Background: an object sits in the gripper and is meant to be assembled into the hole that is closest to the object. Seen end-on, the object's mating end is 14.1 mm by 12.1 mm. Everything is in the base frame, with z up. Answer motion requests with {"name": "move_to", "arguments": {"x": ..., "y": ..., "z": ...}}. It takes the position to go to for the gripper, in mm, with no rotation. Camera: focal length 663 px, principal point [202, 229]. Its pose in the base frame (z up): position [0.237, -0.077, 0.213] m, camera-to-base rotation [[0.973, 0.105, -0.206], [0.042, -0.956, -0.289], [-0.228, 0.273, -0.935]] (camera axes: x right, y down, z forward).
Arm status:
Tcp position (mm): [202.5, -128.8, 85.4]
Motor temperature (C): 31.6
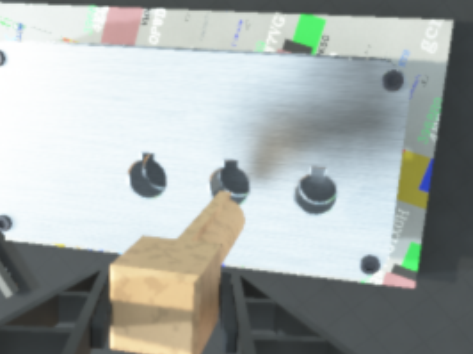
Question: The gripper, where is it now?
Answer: [202.5, -128.8, 85.4]
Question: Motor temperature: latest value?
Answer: 31.6 C
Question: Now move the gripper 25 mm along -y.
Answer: {"name": "move_to", "arguments": {"x": 202.5, "y": -153.8, "z": 85.4}}
